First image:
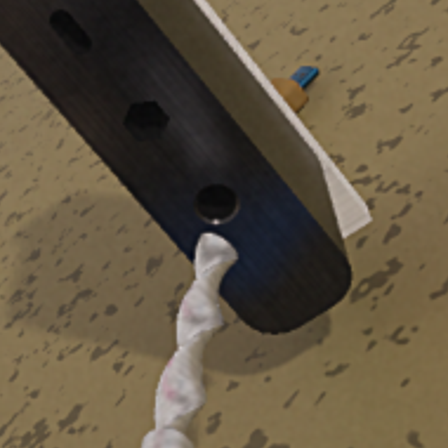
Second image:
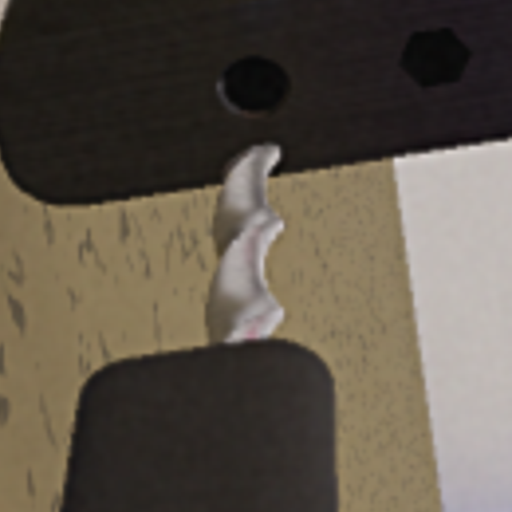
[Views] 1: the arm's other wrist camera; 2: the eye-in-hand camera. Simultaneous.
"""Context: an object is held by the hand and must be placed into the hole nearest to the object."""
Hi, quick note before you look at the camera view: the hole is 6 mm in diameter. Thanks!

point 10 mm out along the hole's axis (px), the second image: (251, 149)
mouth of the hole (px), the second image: (254, 87)
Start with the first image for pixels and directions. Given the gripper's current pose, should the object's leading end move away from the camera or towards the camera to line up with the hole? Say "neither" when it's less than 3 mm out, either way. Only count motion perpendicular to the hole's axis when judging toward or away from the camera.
neither
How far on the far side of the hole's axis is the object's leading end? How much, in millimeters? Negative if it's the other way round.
0.0
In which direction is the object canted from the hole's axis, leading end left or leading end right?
right
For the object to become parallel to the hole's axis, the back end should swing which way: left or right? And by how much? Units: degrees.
right, 10 degrees
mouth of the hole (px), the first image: (216, 204)
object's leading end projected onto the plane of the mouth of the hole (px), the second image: (254, 86)
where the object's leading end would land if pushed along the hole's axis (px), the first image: (216, 204)
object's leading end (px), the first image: (219, 245)
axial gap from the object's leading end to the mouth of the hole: 12.3 mm
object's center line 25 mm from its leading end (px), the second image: (245, 304)
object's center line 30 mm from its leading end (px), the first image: (182, 391)
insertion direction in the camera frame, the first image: [0.03, -0.41, 0.91]
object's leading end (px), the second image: (250, 163)
